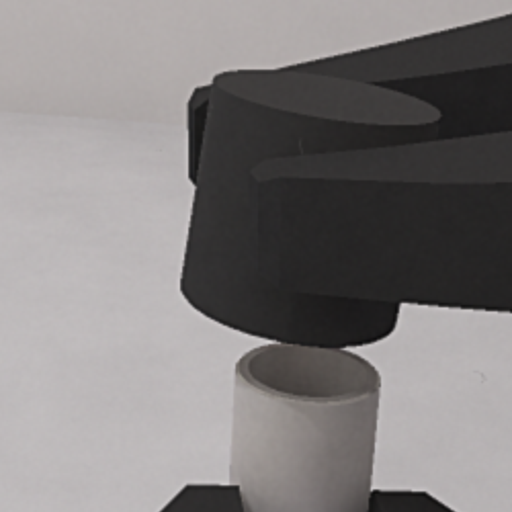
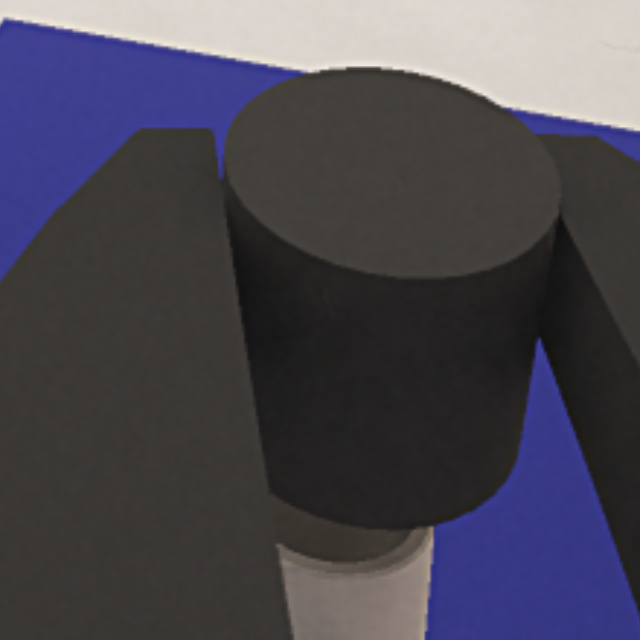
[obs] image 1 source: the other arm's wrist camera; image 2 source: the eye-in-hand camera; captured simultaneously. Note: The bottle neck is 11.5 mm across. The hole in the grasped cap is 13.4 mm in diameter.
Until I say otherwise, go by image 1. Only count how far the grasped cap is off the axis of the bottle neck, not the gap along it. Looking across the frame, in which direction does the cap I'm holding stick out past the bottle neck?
To the left.

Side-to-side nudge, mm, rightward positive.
2.0 mm

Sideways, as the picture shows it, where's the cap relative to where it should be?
Too far left

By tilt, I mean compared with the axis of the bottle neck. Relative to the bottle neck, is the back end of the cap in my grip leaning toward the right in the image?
Yes

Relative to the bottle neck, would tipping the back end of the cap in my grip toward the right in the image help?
No

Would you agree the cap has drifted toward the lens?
No

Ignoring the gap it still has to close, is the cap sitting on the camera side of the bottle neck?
No

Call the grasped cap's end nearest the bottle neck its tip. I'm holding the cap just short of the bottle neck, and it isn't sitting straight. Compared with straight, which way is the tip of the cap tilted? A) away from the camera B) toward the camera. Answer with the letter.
B
